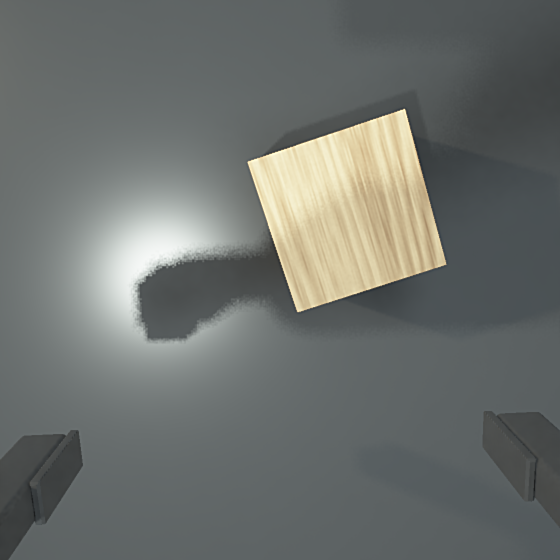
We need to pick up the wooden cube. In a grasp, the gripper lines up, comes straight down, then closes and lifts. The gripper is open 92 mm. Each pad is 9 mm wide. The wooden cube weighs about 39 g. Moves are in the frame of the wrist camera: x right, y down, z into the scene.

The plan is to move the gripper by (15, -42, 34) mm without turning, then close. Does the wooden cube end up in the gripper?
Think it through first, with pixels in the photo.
Open fingertips: (176, 265) and (488, 252)
Their height above the table: 21 mm
Way in: clear.
The fingers overlap it by 20 mm from their tips.
Width at the pads: 42 mm
Once gripped, the pads press on it about 5° from head-on.
Weight: about 39 g
Center of mass: (339, 209), 16 mm horizontally from the middle of where it's gripped
The pads can hold that.
Answer: Yes
